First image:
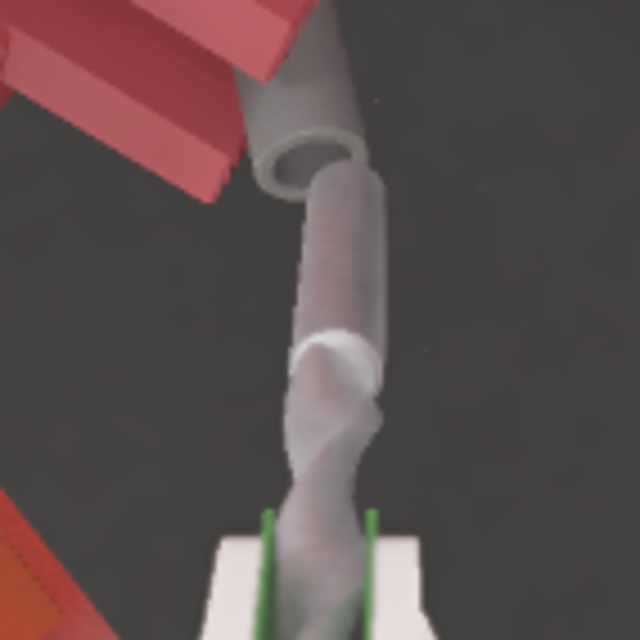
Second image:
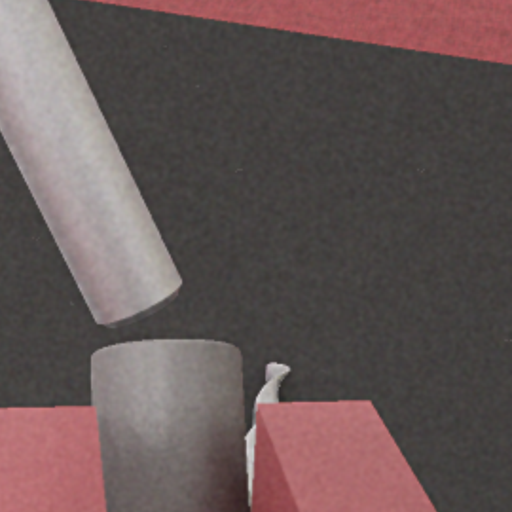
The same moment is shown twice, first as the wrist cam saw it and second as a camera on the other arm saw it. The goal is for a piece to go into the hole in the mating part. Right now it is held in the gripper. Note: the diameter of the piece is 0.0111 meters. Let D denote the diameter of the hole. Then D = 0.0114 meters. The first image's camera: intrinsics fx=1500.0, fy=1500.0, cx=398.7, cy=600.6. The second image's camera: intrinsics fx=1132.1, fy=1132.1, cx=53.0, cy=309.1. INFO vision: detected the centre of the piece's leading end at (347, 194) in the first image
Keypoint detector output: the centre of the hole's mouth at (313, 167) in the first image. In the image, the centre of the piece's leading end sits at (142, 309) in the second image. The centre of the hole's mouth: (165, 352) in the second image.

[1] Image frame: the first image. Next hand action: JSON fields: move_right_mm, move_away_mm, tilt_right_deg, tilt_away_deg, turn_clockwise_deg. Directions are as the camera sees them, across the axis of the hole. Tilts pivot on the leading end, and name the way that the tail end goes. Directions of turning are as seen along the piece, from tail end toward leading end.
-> {"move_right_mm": -4.0, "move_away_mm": 0.3, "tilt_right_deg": 7, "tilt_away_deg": 34, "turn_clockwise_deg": 0}
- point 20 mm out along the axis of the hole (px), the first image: (340, 288)
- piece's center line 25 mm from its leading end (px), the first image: (342, 277)
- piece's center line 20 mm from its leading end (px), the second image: (67, 155)
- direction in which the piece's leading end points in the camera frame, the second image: [0.44, 0.88, 0.18]
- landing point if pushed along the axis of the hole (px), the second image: (144, 358)
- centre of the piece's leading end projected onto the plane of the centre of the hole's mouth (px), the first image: (339, 160)
